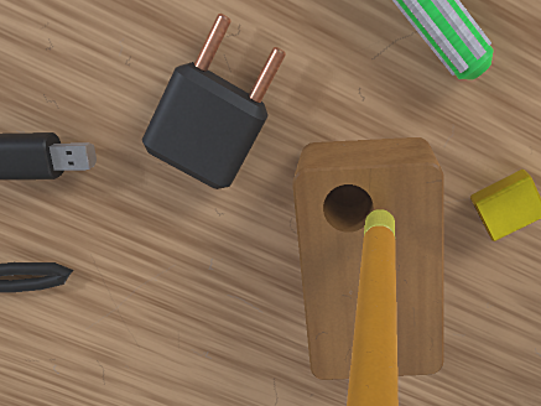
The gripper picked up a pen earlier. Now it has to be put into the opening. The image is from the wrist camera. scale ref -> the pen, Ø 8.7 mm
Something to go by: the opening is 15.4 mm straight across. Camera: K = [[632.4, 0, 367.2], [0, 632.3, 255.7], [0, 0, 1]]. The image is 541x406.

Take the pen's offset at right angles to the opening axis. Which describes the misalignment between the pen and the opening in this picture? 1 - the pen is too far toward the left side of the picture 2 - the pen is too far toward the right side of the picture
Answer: 2
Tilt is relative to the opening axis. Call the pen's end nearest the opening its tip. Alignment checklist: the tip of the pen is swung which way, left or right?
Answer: right
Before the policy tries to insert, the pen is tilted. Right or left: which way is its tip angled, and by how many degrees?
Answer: Right, 3 degrees
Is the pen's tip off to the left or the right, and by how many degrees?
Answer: The right, 3°
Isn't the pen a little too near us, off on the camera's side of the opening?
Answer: No
